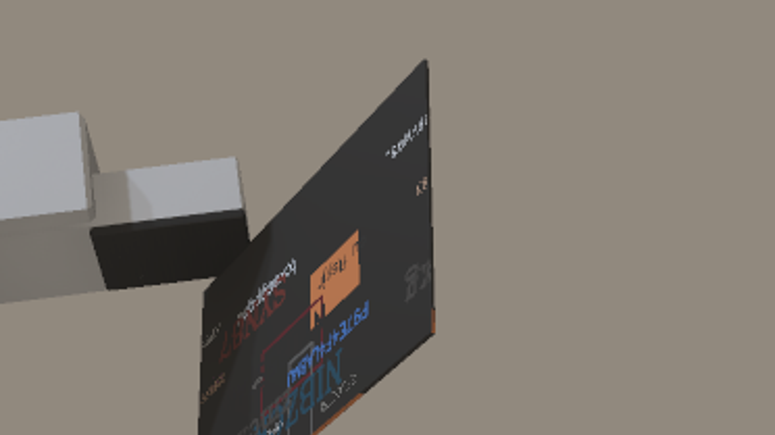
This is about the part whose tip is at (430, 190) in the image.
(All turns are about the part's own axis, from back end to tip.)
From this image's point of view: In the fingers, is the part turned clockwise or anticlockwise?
clockwise
